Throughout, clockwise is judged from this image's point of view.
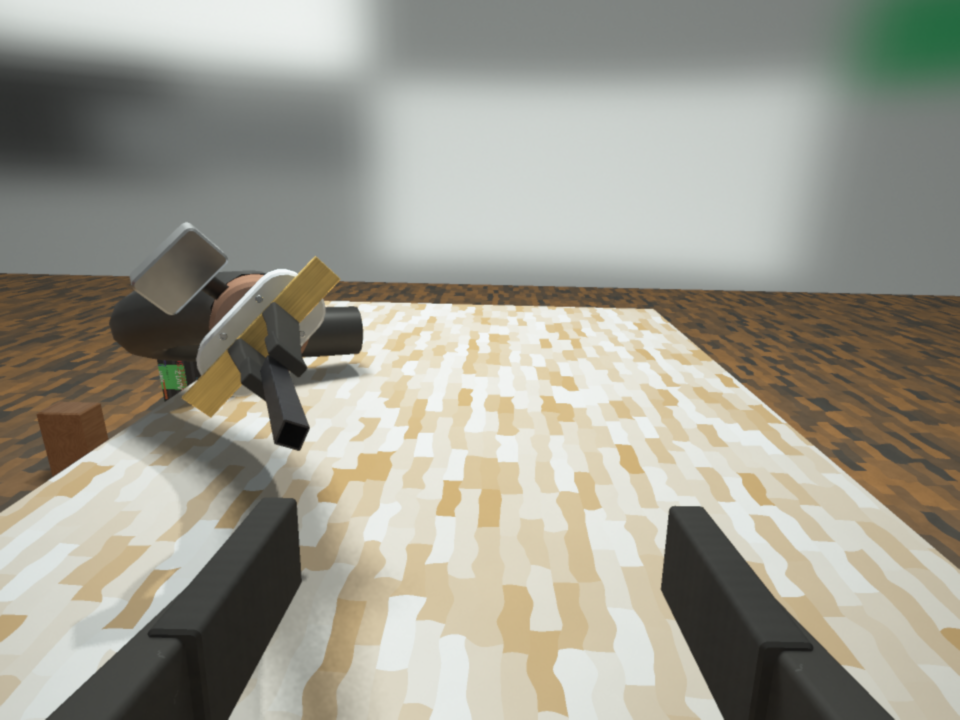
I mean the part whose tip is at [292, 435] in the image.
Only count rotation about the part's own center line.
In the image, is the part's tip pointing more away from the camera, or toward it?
toward
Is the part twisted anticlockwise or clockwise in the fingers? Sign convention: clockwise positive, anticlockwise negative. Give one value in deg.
-19
